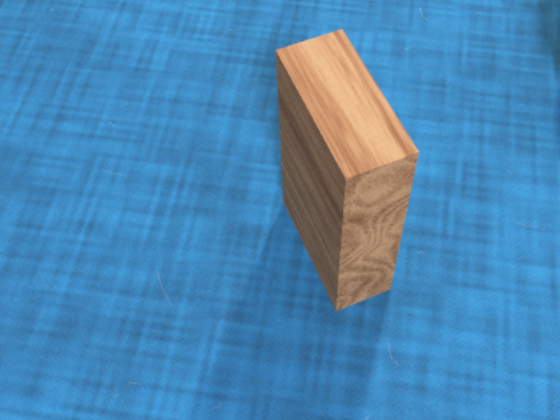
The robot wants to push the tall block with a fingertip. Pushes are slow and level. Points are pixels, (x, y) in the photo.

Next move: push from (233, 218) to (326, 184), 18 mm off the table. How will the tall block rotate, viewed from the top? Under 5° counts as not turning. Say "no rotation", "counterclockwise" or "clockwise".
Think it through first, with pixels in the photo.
In the photo, it goes mostly right.
The center of mass is at (338, 181). Projected to the push's height, it's at (336, 219).
The push's line passes above the center of mass.
Pushing right, above the center of mass, turns it clockwise.
Answer: clockwise
